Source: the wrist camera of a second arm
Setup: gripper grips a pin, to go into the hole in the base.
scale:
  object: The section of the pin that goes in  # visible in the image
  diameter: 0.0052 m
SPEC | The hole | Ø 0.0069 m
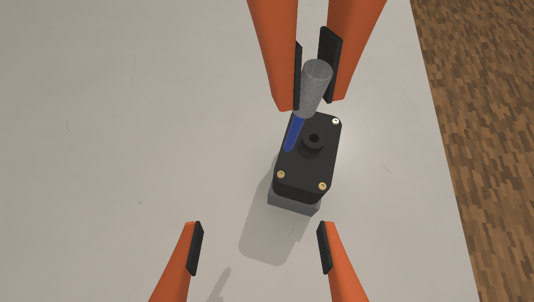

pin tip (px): (287, 149)
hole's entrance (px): (314, 138)
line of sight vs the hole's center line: 32°
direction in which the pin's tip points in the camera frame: [-0.12, 0.45, 0.88]
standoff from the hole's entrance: 21.1 mm
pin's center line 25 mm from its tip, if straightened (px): (292, 124)
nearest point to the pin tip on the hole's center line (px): (321, 120)
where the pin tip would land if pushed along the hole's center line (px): (284, 164)

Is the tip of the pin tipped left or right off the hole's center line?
left

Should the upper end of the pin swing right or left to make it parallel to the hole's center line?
left

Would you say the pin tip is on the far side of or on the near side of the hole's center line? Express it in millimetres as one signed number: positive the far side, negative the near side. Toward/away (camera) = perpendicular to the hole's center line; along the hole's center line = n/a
-25.7

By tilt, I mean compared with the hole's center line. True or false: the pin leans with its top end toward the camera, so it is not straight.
False
